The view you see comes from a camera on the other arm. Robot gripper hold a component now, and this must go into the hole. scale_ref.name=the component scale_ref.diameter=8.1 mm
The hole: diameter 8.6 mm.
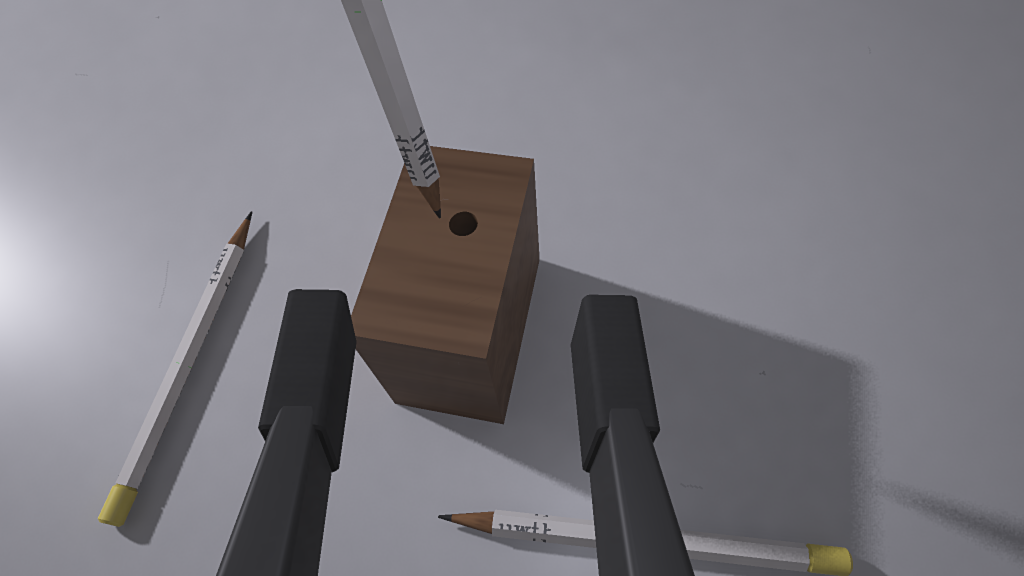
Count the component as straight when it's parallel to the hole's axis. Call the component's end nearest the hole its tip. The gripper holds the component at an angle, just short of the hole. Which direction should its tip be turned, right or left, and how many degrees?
Left, 2 degrees
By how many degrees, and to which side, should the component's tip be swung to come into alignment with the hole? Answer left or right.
2 degrees, left
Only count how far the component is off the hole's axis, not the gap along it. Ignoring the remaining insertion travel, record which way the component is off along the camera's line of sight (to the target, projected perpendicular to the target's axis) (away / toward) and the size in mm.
Toward, 4 mm
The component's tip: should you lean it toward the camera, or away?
away
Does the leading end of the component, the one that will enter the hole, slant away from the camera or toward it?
toward
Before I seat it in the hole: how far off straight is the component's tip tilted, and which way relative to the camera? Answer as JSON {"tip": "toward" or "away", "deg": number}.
{"tip": "toward", "deg": 3}
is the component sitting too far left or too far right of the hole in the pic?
too far left
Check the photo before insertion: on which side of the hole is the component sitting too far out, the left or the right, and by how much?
The left, 6 mm
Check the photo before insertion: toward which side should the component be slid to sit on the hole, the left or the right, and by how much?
The right, 6 mm
